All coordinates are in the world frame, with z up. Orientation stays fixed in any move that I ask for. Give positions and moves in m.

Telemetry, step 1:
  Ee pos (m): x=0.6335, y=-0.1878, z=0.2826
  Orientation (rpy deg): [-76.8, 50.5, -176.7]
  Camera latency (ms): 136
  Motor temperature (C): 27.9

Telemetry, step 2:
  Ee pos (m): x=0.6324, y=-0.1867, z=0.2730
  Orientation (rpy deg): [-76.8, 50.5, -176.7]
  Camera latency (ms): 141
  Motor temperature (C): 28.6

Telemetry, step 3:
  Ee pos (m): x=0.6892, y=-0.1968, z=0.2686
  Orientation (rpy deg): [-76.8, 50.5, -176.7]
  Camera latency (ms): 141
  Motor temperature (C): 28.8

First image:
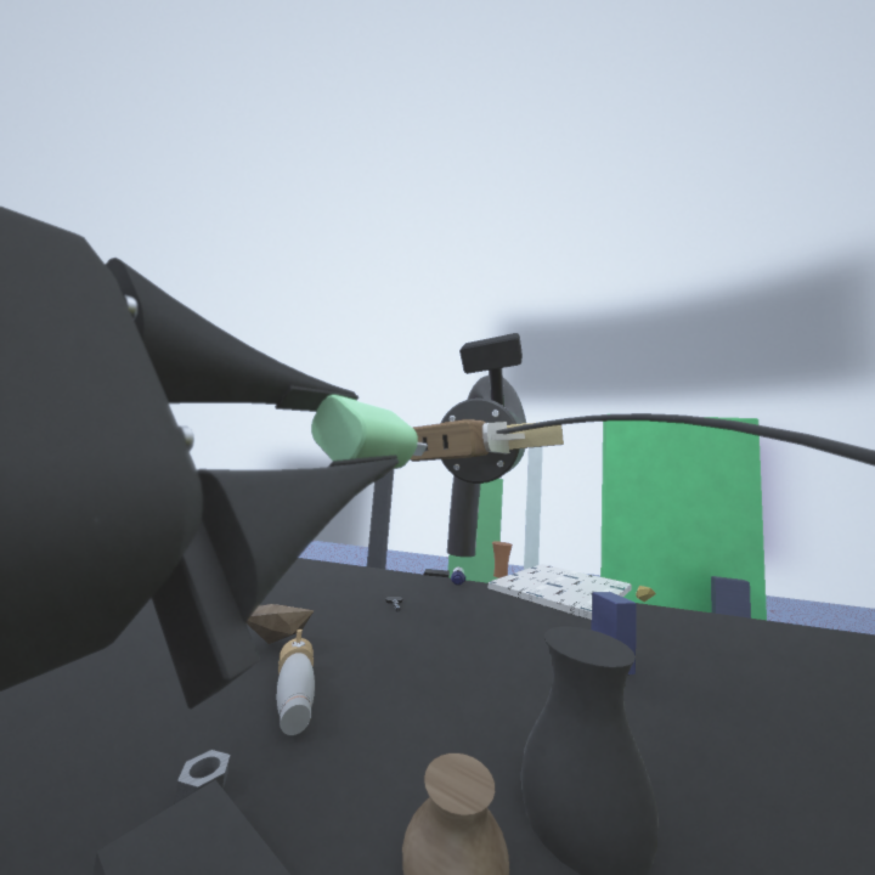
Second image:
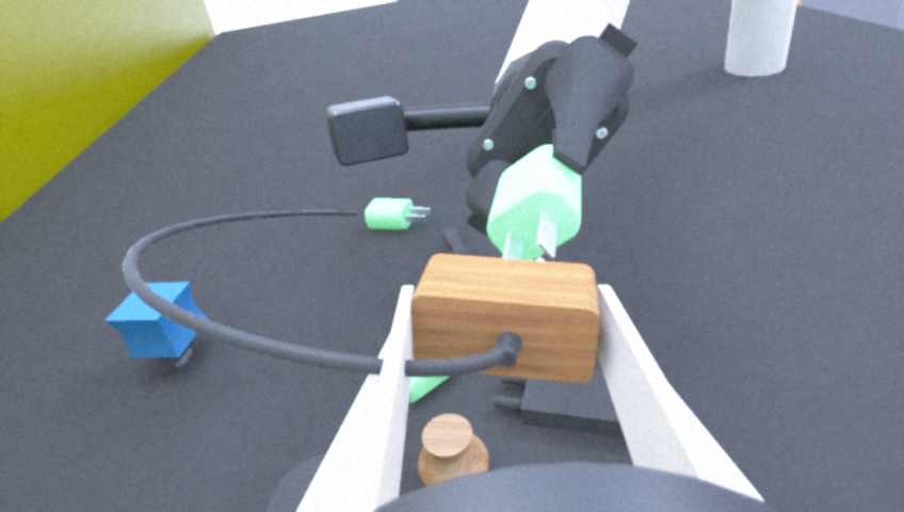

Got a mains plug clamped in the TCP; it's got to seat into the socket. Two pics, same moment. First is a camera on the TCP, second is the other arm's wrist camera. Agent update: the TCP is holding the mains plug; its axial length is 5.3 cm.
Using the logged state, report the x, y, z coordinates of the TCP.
x=0.6892, y=-0.1968, z=0.2686
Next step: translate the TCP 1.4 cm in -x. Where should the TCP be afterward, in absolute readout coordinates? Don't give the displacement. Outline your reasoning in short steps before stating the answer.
Now at x=0.6892, y=-0.1968, z=0.2686
Move by x=-0.0140, y=0.0000, z=0.0000
x: 0.6892 - 0.0140 = 0.6752
y: -0.1968 + 0.0000 = -0.1968
z: 0.2686 + 0.0000 = 0.2686
Answer: x=0.6752, y=-0.1968, z=0.2686
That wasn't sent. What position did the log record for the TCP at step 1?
x=0.6335, y=-0.1878, z=0.2826
